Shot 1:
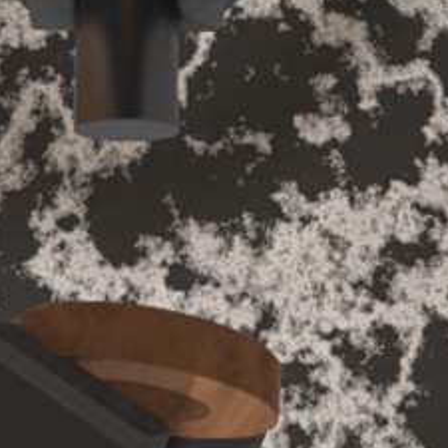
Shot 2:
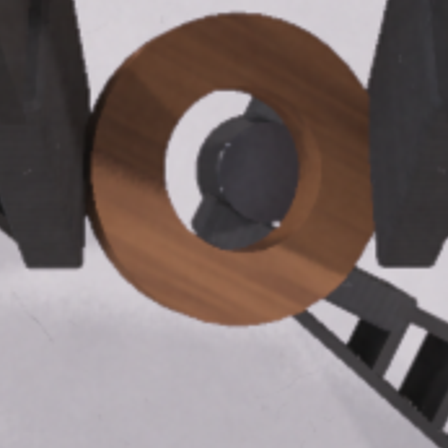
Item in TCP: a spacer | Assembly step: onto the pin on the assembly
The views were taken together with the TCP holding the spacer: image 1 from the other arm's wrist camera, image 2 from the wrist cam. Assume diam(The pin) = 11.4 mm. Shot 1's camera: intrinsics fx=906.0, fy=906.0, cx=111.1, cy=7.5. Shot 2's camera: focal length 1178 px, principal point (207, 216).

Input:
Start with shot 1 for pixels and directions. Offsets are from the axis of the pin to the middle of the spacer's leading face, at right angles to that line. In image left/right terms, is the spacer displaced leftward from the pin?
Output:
No
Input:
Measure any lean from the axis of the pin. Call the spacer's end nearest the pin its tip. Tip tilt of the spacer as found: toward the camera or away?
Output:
As found, the tip is tilted 16° away from the camera.
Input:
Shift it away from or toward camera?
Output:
Toward
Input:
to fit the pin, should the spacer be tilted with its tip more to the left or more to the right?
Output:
left
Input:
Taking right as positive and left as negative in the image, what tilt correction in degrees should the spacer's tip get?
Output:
-8°
